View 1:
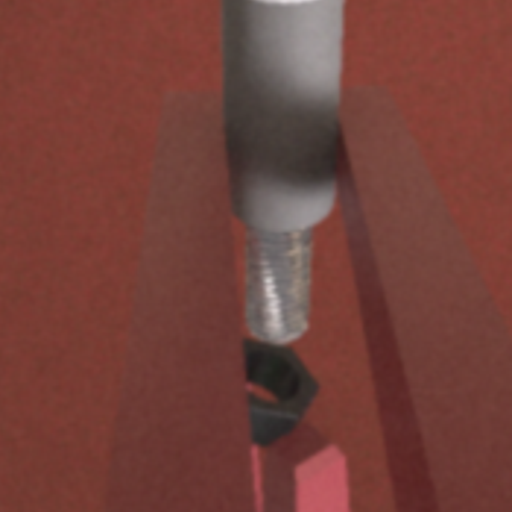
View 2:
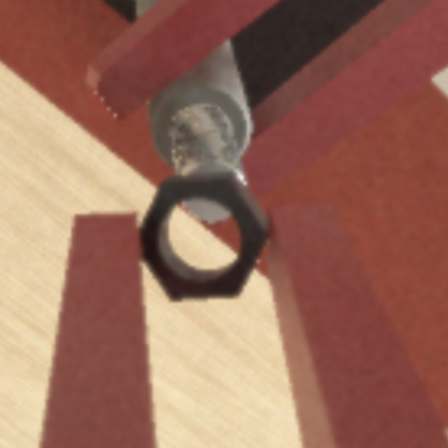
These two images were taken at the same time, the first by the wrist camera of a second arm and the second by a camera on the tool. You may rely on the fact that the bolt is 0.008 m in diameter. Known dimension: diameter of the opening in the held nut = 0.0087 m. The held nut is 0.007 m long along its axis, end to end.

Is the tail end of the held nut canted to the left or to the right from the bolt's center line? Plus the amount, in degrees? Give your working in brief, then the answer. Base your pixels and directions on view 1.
Leading end at (269, 375)
10 mm back along its center line: (245, 423)
If it were straight, that would be at (268, 425)
The difference has a component of 23.4 px to the left
At about 7.36 px/mm, that's 23.4 / 7.36 = 3.2 mm
Its tail end leans asin(3.2 / 10) = 19° that way, so its leading end points to the right
Answer: 19° left

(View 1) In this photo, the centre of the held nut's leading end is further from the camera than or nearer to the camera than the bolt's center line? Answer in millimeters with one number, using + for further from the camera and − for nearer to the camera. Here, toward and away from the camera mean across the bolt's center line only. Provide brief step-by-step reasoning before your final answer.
View 1: leading end at (269, 375), bolt at (276, 321)
View 2: leading end at (207, 230), bolt at (212, 192)
Let g be the gap along the axis, d the offset away from view 1's camera, and s the offset to the right in view 1
s ≈ -0.9 mm
In view 1 it looks 7.1 mm out along the axis: 0.7 g - 0.72 d = 7.1
In view 2 it looks -1.3 mm across the axis (right is positive): -0.87 d + 0.5 s = -1.3
Solving: g = 11.1 mm, d = 1.0 mm
Answer: 1.0

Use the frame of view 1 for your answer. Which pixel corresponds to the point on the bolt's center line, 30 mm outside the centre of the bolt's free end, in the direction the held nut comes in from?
(274, 471)

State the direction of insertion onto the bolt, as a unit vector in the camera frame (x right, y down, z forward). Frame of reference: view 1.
[-0.01, -0.74, -0.67]

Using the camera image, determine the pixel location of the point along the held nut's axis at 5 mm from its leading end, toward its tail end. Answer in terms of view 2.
(201, 237)

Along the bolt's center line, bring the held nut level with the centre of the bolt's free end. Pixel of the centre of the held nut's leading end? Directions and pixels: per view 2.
(200, 192)

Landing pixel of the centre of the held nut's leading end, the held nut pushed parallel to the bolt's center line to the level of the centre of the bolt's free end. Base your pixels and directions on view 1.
(270, 315)
